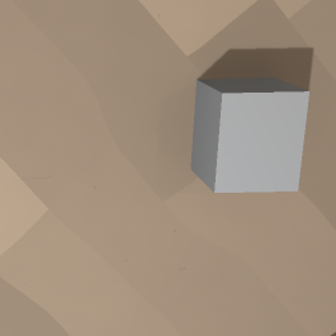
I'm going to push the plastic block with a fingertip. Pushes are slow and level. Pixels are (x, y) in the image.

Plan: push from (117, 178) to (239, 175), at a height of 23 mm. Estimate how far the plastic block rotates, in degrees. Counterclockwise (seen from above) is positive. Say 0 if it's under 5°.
30
